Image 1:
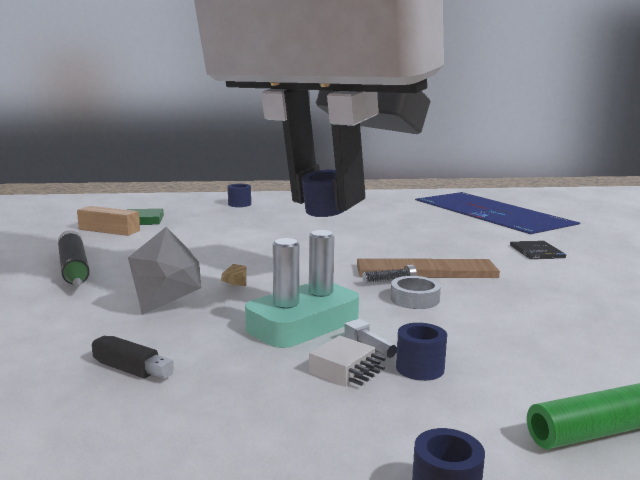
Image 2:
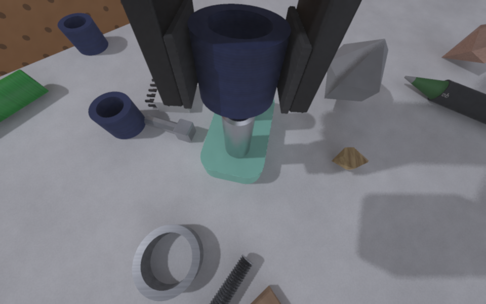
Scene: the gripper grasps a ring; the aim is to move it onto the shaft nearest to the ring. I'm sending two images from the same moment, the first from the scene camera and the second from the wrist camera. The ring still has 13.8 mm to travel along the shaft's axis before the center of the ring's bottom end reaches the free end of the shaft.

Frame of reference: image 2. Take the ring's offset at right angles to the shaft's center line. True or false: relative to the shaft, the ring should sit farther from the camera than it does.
True
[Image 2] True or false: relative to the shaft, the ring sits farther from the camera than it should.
False
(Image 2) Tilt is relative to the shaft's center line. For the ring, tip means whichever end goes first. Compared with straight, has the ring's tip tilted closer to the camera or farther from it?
Closer to the camera.
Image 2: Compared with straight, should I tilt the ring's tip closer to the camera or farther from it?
Farther from the camera.
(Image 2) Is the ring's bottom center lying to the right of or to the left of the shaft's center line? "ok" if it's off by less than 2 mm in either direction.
ok
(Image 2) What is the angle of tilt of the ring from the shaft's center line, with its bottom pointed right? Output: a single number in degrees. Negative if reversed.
-1
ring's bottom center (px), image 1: [326, 209]
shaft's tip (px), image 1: [321, 232]
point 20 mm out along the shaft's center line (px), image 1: [322, 200]
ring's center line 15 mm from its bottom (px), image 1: [323, 185]
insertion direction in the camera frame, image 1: [-0.01, 0.96, 0.29]
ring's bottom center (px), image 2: [237, 92]
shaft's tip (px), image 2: [238, 108]
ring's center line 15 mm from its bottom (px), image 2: [239, 47]
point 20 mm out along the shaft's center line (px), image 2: [239, 69]
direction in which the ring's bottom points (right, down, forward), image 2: [-0.07, 0.55, 0.83]
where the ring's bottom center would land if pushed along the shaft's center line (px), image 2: [237, 116]
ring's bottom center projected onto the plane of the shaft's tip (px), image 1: [326, 231]
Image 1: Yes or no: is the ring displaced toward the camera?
No
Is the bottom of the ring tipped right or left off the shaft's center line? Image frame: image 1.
right
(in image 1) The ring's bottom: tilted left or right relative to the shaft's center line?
right
